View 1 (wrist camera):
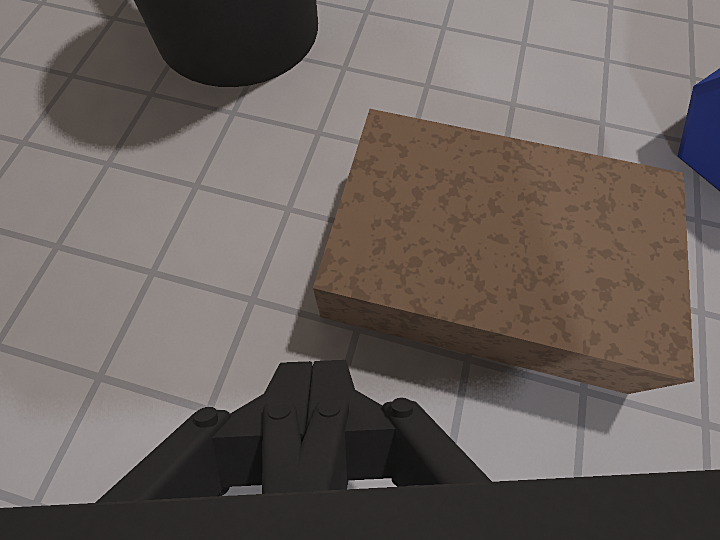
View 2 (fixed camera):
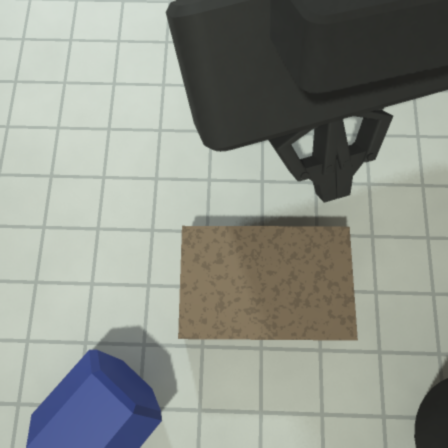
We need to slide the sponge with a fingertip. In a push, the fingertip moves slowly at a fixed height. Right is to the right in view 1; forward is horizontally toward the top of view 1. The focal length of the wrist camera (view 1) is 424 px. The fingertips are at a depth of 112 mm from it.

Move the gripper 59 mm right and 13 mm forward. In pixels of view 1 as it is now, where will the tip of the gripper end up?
[527, 334]

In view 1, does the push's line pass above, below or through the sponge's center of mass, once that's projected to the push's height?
Below it

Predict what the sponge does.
It slides, and turns counterclockwise by about 10° (seen from above).

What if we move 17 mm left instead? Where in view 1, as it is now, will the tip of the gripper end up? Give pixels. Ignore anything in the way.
[251, 382]

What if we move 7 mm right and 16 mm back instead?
[337, 447]

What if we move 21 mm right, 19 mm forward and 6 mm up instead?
[393, 305]

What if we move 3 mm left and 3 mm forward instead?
[303, 369]
